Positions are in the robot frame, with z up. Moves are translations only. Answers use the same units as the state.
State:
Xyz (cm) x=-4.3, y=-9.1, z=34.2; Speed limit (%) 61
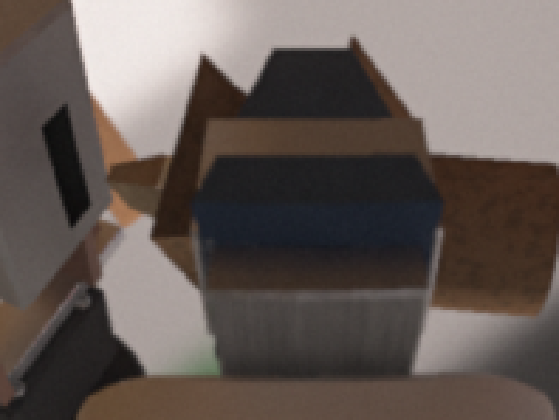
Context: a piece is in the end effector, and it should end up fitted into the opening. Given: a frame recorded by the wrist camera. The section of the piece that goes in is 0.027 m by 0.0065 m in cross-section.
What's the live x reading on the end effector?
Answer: -4.3 cm

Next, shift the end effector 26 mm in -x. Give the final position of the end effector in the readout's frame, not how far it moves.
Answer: x=-6.9, y=-9.1, z=34.2
